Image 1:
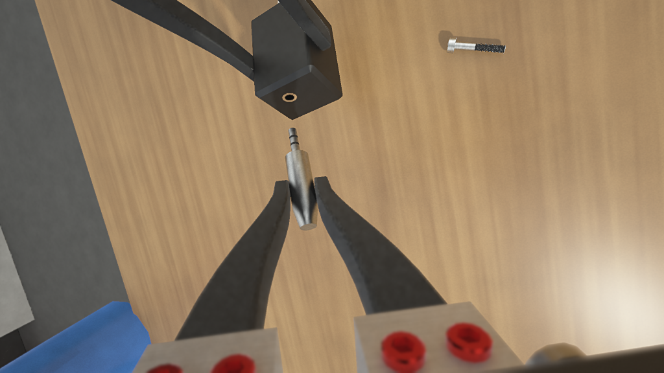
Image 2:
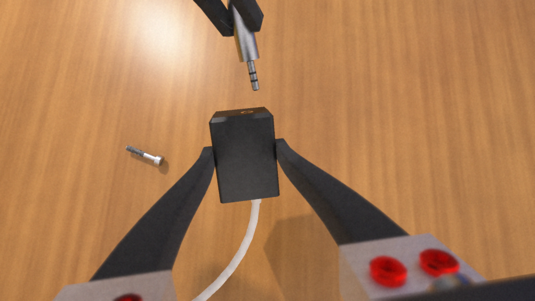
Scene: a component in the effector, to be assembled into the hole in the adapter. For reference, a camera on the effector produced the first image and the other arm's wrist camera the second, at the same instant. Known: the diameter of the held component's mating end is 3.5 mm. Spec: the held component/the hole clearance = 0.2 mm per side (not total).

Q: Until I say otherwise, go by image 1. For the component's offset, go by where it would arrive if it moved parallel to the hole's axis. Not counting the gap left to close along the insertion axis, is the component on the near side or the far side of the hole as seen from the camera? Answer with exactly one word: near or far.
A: far
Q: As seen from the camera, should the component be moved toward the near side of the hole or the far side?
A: near
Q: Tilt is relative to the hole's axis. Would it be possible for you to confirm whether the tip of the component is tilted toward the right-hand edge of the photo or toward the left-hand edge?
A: It is tilted toward the left-hand edge.
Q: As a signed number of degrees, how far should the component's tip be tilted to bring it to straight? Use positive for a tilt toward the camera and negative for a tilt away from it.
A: +8°
